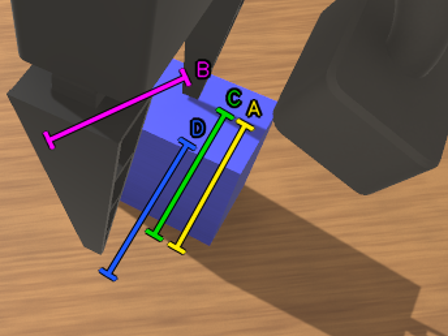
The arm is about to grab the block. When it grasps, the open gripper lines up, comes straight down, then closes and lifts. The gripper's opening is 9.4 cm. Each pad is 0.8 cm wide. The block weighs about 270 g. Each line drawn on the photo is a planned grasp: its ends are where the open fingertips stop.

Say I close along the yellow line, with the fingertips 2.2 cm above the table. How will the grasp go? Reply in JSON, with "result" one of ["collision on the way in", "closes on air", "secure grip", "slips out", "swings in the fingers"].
{"result": "secure grip"}
